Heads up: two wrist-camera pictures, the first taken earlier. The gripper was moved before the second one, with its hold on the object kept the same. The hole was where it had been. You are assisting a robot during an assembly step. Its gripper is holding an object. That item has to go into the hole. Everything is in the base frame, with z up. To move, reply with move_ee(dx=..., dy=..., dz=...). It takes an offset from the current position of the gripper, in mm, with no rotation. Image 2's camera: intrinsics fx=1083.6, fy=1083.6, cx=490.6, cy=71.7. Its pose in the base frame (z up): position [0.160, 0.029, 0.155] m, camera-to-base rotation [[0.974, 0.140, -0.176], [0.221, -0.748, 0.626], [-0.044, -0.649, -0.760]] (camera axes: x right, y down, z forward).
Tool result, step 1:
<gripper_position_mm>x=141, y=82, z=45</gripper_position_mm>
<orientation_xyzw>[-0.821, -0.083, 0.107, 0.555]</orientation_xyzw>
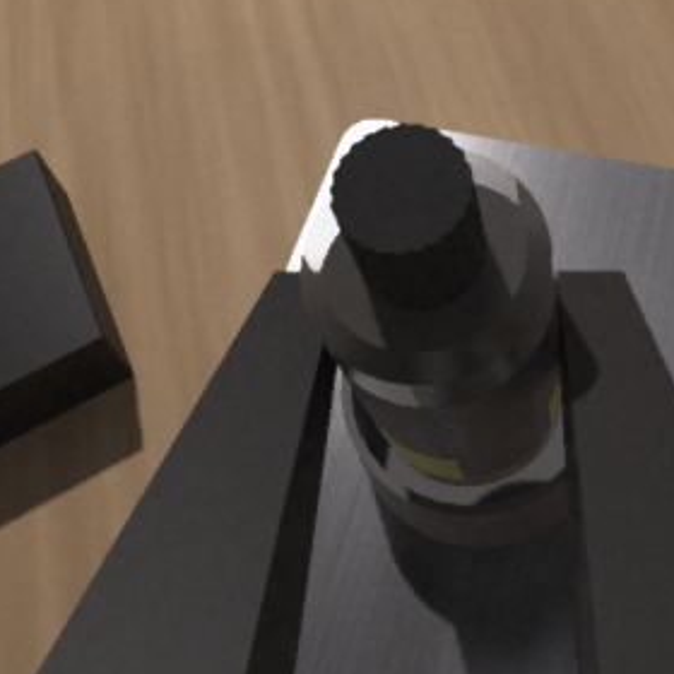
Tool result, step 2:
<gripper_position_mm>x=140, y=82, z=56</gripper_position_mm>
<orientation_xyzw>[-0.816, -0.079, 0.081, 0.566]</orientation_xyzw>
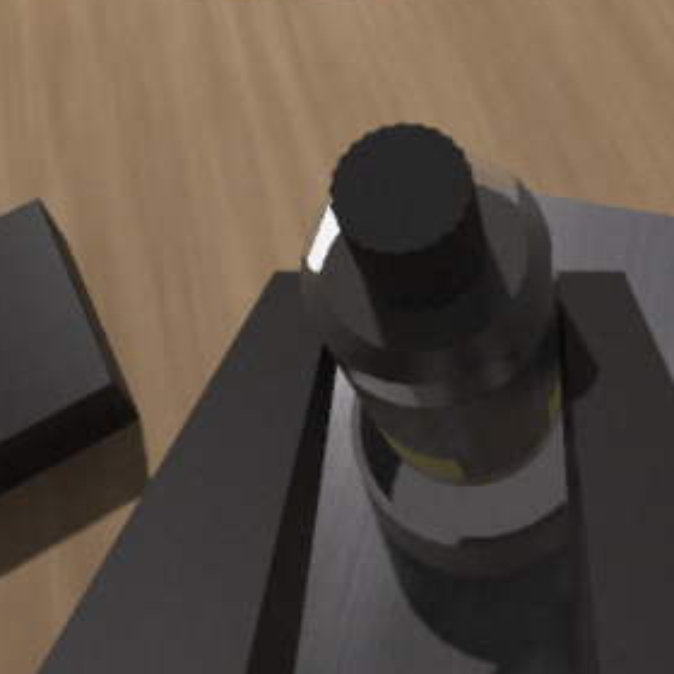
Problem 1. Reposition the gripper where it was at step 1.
move_ee(dx=1, dy=0, dz=-11)
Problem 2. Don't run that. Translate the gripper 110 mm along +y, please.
move_ee(dx=0, dy=110, dz=0)
